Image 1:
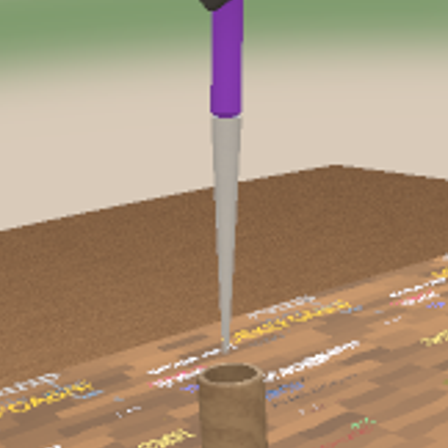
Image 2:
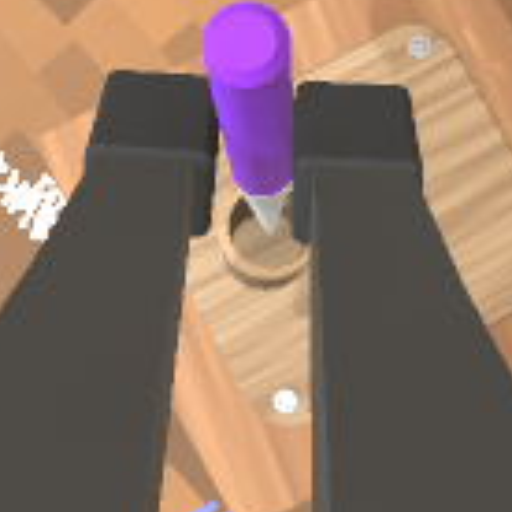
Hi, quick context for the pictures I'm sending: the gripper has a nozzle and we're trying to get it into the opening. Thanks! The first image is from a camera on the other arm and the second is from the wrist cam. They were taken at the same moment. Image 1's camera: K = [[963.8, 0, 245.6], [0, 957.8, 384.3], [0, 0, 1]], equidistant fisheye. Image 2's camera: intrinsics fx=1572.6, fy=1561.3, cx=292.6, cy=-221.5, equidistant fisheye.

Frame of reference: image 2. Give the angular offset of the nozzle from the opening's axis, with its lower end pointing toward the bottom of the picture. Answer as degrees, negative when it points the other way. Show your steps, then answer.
Lower end at (270, 229)
50 mm back along its center line: (262, 166)
If it were straight, that would be at (279, 196)
The difference has a component of 29.6 px toward the top of the picture
At about 10.0 px/mm, that's 29.6 / 10.0 = 3.0 mm
Its rear end leans asin(3.0 / 50) = 3° that way, so its lower end points toward the bottom of the picture
Answer: 3

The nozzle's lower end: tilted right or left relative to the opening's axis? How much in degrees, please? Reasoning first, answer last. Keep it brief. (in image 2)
Lower end at (270, 229)
50 mm back along its center line: (262, 166)
If it were straight, that would be at (279, 196)
The difference has a component of 16.8 px left
At about 10.24 px/mm, that's 16.8 / 10.24 = 1.6 mm
Its rear end leans asin(1.6 / 50) = 2° that way, so its lower end points right
Answer: right, 2°
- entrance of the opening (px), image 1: (230, 373)
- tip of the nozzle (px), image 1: (225, 351)
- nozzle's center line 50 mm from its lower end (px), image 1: (226, 109)
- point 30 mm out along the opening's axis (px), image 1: (221, 233)
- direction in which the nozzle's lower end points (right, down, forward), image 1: [-0.01, 0.94, 0.34]
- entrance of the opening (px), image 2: (270, 227)
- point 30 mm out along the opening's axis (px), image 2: (274, 209)
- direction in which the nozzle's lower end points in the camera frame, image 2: [0.00, 0.40, 0.92]
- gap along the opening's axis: 4.8 mm
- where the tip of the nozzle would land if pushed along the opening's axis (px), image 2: (270, 232)
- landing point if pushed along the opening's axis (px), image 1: (227, 373)
